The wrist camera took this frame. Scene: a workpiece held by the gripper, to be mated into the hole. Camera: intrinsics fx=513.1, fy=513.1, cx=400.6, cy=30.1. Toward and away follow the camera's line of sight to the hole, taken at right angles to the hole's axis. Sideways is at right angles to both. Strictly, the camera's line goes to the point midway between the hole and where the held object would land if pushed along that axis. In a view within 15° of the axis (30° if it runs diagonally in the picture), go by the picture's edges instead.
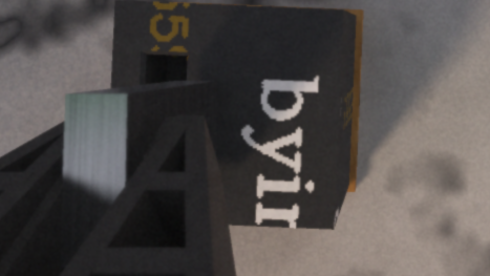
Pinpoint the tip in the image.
(195, 137)

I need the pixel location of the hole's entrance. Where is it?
(162, 110)

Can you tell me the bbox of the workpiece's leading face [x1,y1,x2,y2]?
[174, 80, 217, 195]

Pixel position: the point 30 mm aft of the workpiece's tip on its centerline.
(97, 178)

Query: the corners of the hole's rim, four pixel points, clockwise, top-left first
(144, 54), (186, 55), (180, 167), (139, 166)

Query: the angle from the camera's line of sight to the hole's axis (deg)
26 degrees

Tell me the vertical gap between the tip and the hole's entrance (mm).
3.1 mm

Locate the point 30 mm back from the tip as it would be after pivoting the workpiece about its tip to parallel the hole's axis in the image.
(96, 187)

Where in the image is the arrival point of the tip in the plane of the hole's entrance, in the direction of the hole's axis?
(202, 134)

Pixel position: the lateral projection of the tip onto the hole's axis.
(154, 113)

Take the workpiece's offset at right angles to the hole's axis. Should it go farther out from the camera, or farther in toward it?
Farther out from the camera, 5.3 mm.

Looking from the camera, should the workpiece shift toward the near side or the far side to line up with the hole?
Far side

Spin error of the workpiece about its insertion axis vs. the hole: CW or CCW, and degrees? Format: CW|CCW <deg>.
CCW 2

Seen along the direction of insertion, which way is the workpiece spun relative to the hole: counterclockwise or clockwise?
It's spun counterclockwise.

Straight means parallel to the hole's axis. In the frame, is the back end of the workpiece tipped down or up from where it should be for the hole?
up

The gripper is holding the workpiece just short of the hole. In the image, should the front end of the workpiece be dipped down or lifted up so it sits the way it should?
up

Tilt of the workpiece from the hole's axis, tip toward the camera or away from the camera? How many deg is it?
Away, 1 degree
